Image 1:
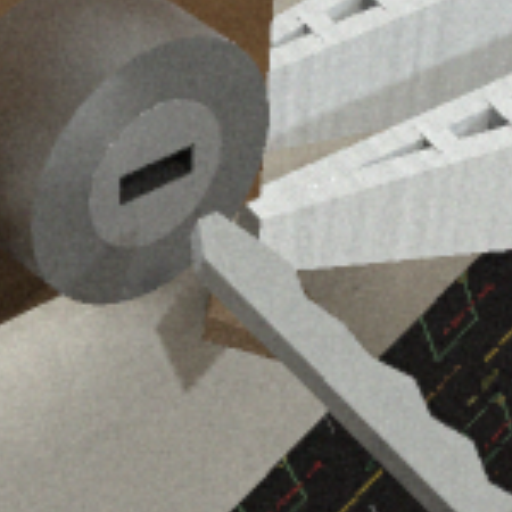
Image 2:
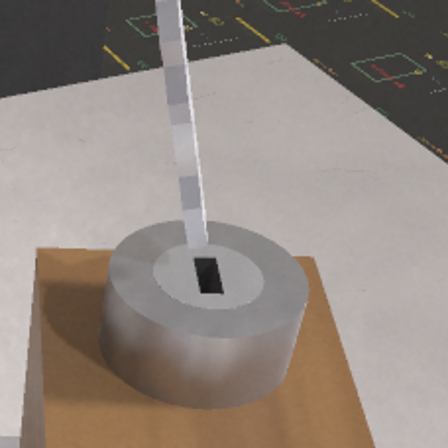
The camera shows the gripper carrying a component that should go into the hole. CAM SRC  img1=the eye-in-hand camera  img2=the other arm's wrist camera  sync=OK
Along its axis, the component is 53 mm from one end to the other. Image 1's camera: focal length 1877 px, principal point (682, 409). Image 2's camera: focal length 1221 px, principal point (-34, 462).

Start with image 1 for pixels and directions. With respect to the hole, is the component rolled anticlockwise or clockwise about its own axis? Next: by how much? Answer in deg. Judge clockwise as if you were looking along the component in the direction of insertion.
6 degrees clockwise
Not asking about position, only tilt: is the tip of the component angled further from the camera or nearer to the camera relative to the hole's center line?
Nearer
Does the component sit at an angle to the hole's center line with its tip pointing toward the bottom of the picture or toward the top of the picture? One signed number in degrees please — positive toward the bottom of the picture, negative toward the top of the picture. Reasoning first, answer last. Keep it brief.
Tip at (203, 224)
20 mm back along its center line: (393, 415)
If it were straight, that would be at (404, 368)
The difference has a component of 46.2 px toward the bottom of the picture
At about 14.38 px/mm, that's 46.2 / 14.38 = 3.2 mm
Its rear end leans asin(3.2 / 20) = 9° that way, so its tip points toward the top of the picture
Answer: -9
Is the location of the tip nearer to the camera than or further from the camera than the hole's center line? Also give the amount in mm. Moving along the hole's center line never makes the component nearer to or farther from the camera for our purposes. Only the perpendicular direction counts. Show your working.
Image 1: tip at (203, 224), hole at (156, 174)
Image 2: tip at (197, 242), hole at (208, 275)
Let g be the gap along the axis, d the offset away from image 1's camera, and s the offset downward in image 1
s ≈ 1.0 mm
In image 1 it looks 4.7 mm out along the axis: 0.8 g + 0.6 d = 4.7
In image 2 it looks 3.3 mm out along the axis: 0.82 g - 0.47 d + 0.32 s = 3.3
Solving: g = 4.6 mm, d = 1.7 mm
Answer: 1.7 mm further
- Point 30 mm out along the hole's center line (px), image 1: (463, 391)
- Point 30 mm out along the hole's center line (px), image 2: (263, 12)
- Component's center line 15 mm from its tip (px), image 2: (182, 120)
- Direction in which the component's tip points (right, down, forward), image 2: [0.23, 0.68, 0.70]
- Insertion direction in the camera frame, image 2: [-0.03, 0.71, 0.70]
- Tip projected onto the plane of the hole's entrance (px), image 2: (191, 277)
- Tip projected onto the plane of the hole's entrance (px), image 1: (160, 194)
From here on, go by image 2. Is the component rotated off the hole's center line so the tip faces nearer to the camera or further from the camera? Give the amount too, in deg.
5 degrees further
